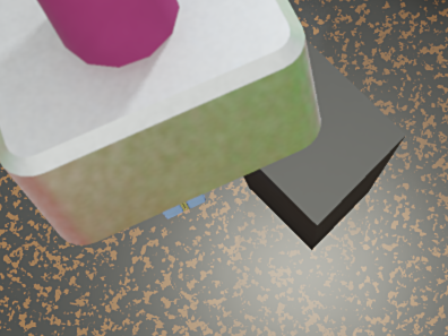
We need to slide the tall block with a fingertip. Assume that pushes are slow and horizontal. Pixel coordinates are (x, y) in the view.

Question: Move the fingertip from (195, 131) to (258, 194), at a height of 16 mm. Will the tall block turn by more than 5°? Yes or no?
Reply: Yes
